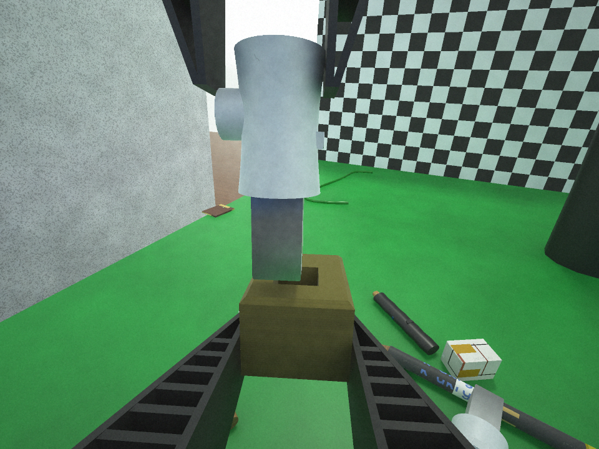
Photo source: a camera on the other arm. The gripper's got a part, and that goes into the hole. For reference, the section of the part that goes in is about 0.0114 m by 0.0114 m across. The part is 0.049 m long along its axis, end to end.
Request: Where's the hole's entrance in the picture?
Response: (296, 275)
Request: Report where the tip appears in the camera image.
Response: (279, 270)
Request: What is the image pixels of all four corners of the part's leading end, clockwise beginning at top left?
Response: (261, 261), (301, 263), (299, 281), (253, 279)
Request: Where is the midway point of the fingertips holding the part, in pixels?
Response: (270, 91)
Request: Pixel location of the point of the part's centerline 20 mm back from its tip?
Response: (279, 192)
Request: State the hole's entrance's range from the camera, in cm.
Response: 8.4 cm
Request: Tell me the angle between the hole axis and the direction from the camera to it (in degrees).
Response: 65
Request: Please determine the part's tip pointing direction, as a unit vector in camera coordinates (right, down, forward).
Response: [-0.03, 0.97, 0.25]
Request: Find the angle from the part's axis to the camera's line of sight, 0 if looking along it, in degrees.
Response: 66
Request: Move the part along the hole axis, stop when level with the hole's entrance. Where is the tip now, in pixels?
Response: (278, 289)
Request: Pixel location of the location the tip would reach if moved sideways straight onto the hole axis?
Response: (297, 258)
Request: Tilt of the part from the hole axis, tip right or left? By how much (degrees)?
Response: 0°
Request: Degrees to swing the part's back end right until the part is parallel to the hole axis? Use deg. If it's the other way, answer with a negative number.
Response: 0
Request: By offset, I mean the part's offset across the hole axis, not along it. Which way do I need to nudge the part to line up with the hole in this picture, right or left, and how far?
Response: Right, 4.8 mm
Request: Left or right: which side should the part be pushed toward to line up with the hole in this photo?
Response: right
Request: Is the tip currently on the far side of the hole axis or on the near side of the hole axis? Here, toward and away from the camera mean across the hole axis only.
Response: Near side
